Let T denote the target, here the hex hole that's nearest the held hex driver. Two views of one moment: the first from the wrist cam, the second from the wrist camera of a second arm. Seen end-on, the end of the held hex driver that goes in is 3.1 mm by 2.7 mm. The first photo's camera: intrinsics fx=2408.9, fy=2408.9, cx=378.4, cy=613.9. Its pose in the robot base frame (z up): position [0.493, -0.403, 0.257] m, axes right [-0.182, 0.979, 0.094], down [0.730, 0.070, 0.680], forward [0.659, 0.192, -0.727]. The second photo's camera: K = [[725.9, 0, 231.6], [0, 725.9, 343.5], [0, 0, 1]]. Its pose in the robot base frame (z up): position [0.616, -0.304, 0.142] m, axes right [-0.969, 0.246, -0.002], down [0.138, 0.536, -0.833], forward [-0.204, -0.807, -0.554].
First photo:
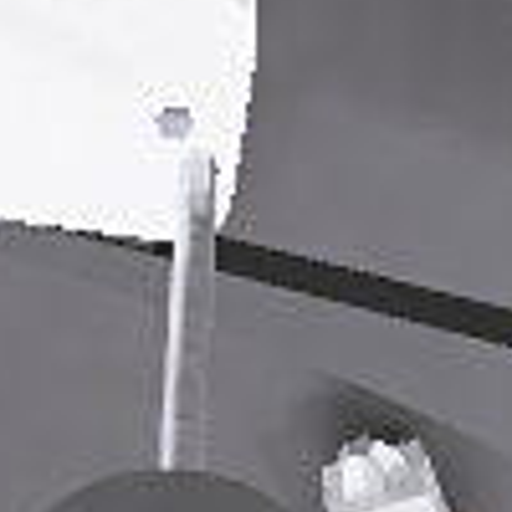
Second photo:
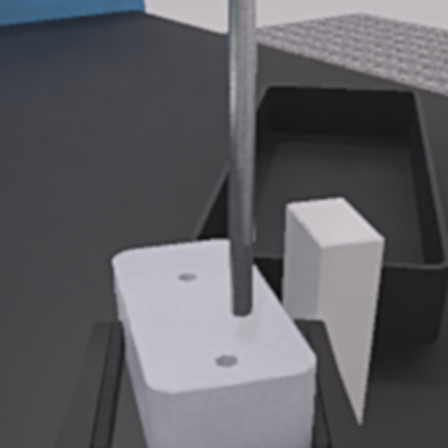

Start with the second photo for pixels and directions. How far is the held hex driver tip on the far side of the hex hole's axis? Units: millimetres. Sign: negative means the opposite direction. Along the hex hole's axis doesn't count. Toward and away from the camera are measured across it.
-1.5
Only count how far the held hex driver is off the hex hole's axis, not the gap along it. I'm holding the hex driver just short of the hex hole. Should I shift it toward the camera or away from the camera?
I should shift it away from the camera.
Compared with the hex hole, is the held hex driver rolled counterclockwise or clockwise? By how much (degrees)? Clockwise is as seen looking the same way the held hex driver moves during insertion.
Can't tell exactly from this view: somewhere between 9° clockwise and 24° counterclockwise. A closer look or another angle would help.
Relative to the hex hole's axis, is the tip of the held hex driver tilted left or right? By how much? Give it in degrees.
left, 1°
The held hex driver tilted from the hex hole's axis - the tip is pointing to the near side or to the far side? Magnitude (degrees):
near side, 1°
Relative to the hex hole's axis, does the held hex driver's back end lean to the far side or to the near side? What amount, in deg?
far side, 1°
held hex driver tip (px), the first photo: [199, 163]
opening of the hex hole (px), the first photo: [175, 123]
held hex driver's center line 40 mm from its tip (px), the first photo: [180, 476]
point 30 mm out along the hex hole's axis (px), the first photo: [166, 342]
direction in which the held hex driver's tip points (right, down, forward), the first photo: [-0.02, -0.66, 0.75]
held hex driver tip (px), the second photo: [241, 313]
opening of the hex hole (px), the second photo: [226, 361]
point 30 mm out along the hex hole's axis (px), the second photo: [220, 143]
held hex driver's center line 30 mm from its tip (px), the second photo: [241, 70]
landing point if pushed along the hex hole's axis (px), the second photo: [241, 366]
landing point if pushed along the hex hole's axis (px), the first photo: [201, 108]
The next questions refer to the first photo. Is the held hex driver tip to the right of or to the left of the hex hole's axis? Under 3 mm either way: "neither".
neither
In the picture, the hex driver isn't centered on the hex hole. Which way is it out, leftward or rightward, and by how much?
Rightward, 2.1 mm
